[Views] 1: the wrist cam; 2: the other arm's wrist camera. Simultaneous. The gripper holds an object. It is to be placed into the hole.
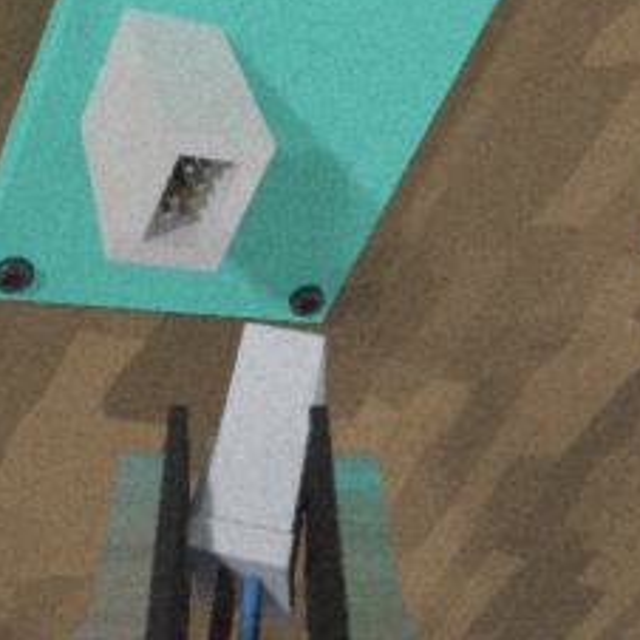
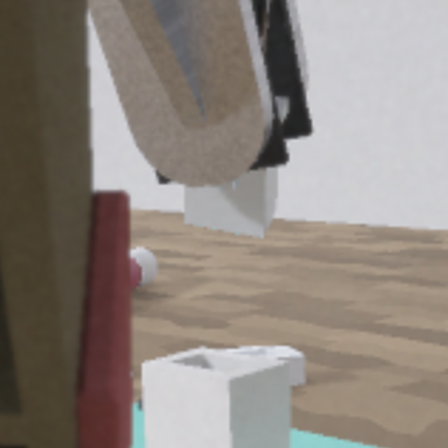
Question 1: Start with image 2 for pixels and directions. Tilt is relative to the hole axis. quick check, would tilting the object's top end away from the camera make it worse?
no
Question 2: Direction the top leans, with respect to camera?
Toward the camera.
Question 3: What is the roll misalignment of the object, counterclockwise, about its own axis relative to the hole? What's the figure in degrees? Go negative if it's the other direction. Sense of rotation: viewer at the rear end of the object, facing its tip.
26
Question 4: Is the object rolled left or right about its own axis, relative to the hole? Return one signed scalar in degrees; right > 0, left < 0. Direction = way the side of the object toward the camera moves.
26
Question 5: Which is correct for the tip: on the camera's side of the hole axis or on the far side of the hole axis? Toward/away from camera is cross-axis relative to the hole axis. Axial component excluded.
Far side
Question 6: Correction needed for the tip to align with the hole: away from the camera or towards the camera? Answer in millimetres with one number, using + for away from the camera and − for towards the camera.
-3.3
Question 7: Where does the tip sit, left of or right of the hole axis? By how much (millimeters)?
Right, 2.9 mm
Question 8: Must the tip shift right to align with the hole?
No
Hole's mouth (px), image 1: (191, 203)
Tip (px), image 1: (286, 360)
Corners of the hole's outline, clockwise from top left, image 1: (179, 154), (242, 163), (202, 249), (140, 243)
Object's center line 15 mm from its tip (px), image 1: (248, 553)
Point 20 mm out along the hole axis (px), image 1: (243, 367)
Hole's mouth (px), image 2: (214, 362)
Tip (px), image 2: (230, 218)
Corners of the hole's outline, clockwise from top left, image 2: (167, 361), (202, 352), (262, 363), (227, 372)
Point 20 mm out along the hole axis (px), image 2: (208, 215)
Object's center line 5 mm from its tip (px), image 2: (231, 187)
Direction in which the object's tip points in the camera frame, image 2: [0.03, 0.68, 0.73]
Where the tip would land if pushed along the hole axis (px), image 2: (235, 356)
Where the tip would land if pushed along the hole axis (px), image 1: (231, 207)
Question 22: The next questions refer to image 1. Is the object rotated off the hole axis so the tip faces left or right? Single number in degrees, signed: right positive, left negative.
30
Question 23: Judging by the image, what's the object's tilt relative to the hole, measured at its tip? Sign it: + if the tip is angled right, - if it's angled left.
30°
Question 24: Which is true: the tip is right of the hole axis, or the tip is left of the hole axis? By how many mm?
Right, 3.6 mm
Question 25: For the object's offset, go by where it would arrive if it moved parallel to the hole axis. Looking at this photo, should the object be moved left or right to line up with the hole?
It should be moved left.
